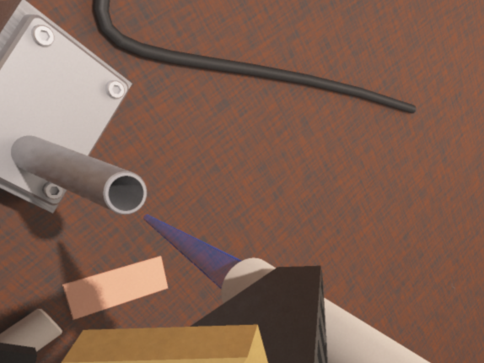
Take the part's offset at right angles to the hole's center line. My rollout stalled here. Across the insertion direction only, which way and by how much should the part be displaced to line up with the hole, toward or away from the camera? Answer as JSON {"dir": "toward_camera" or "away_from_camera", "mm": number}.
{"dir": "toward_camera", "mm": 6.2}
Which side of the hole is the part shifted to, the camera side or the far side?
The far side, 6.2 mm.
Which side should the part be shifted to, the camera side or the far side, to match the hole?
The camera side, 6.2 mm.
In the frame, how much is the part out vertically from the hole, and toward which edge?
4.3 mm, toward the bottom edge
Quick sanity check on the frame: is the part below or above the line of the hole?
Below
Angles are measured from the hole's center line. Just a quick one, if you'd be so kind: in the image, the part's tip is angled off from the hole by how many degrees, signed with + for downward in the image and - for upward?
-6°
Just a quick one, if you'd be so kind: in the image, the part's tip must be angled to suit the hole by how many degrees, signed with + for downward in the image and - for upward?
+6°
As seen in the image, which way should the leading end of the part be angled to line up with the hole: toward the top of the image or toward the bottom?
bottom
